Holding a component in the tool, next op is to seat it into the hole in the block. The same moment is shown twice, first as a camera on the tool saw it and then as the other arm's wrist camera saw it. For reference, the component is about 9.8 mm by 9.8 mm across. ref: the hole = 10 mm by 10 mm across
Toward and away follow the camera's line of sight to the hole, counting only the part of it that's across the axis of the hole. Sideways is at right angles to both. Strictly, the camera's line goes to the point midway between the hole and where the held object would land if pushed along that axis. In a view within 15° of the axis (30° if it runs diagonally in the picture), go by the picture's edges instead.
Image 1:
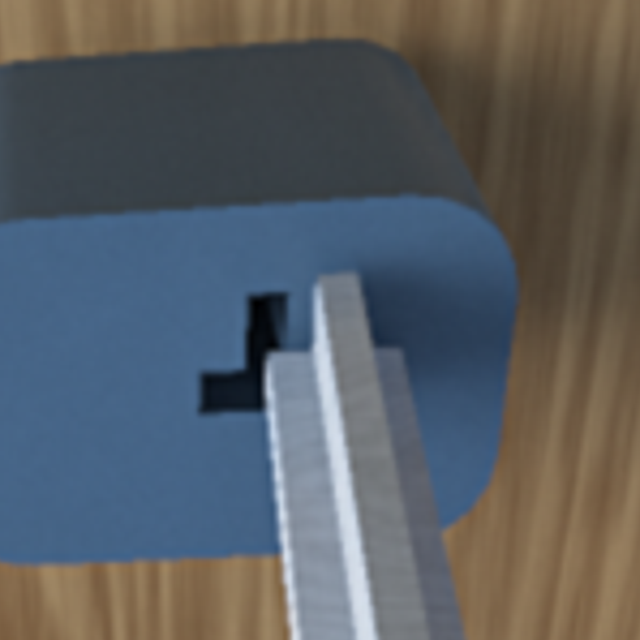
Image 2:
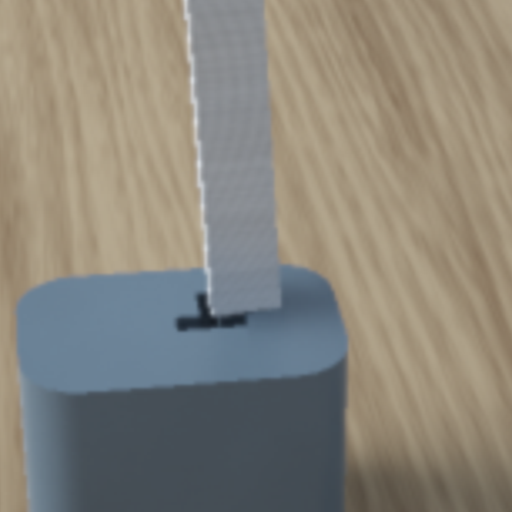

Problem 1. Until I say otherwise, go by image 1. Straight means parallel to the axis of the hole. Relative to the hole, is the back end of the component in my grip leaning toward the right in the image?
No
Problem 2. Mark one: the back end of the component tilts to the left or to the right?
left
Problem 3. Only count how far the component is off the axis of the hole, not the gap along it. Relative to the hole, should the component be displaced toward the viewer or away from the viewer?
Away from the viewer
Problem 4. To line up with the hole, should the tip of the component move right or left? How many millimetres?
Left, 5.3 mm
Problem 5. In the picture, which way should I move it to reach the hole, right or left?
left
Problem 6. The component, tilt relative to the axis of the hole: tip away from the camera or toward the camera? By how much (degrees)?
Toward, 1 deg
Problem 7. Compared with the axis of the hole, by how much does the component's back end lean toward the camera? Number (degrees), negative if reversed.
-1
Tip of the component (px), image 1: (333, 328)
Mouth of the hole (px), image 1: (265, 353)
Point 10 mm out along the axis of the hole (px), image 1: (281, 418)
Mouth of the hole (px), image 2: (209, 310)
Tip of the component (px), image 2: (242, 296)
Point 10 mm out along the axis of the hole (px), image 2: (208, 248)
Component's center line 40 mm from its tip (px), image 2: (224, 45)
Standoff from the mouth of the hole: 0.6 mm
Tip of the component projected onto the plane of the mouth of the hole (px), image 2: (242, 300)
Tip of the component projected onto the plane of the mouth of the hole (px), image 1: (332, 325)
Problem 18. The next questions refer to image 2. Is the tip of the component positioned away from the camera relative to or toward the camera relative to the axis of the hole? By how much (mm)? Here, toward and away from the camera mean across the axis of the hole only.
Away, 2.5 mm
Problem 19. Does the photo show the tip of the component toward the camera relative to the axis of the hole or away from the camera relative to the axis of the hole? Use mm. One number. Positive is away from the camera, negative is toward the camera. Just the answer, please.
2.5
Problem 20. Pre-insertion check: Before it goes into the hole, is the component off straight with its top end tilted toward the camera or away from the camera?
Its top end is tilted 3° toward the camera.
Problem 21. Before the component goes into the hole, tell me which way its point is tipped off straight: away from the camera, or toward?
Away
